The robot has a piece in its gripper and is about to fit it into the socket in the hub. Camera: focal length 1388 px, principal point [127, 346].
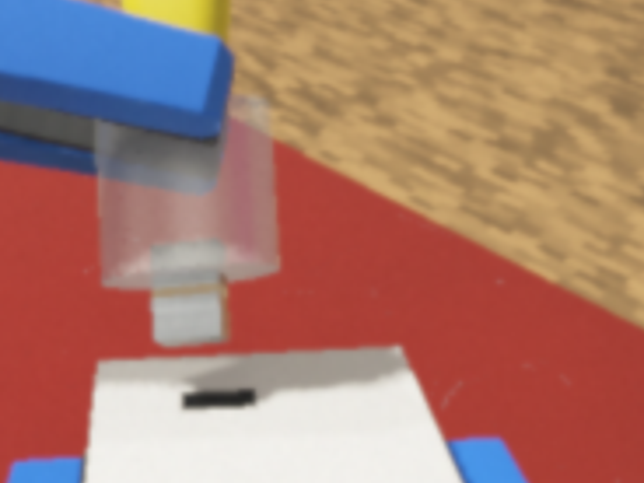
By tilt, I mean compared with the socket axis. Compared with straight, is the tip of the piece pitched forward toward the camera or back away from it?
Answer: The tip is pitched forward toward the camera.
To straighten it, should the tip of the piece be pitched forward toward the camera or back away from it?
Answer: The tip should be pitched back away from the camera.
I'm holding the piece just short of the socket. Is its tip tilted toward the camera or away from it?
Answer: Toward the camera.
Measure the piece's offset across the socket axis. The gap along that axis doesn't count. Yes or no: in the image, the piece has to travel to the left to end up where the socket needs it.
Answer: No
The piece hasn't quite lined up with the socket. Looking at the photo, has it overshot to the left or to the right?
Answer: It has overshot to the left.
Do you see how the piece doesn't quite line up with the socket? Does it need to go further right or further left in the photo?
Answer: It needs to go further right.
